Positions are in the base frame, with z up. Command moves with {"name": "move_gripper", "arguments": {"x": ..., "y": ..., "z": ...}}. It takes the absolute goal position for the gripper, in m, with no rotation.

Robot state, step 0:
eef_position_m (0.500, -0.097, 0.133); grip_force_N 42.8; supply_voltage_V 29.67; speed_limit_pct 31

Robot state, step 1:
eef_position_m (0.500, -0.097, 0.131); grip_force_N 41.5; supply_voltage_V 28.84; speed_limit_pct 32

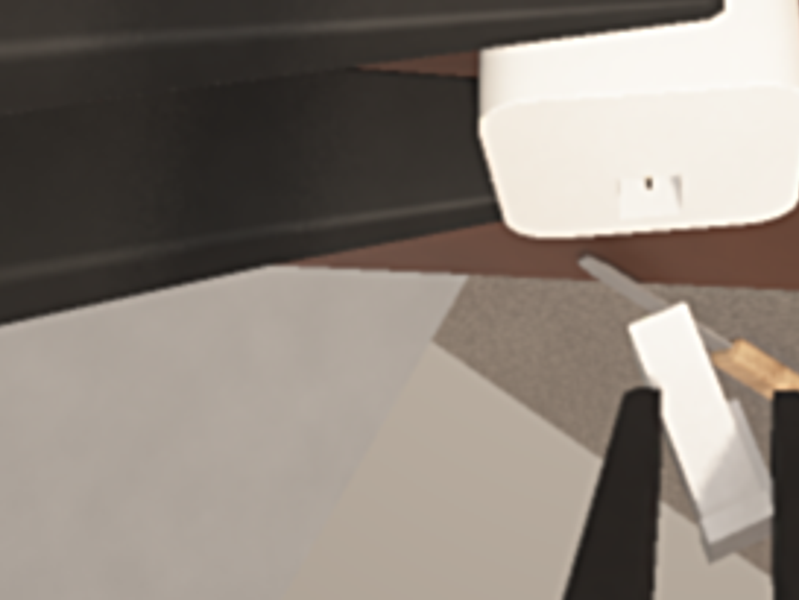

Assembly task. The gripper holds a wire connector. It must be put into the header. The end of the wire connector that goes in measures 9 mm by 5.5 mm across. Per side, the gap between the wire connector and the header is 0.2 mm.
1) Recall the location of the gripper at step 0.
(0.500, -0.097, 0.133)

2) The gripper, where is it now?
(0.500, -0.097, 0.131)

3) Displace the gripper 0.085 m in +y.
{"name": "move_gripper", "arguments": {"x": 0.500, "y": -0.012, "z": 0.131}}
